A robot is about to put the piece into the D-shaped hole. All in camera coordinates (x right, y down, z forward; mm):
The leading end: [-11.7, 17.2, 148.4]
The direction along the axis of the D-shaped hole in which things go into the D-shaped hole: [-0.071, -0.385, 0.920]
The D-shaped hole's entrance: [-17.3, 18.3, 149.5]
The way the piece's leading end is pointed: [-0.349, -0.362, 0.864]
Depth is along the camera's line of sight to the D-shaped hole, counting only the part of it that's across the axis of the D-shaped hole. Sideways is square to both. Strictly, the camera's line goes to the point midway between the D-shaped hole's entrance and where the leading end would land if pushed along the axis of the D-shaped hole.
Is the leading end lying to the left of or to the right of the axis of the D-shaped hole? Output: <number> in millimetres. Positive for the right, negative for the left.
5.5
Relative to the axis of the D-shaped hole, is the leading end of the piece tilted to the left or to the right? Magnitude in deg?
Left, 16°
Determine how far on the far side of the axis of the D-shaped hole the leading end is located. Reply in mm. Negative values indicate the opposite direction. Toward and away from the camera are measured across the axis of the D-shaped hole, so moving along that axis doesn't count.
-1.8
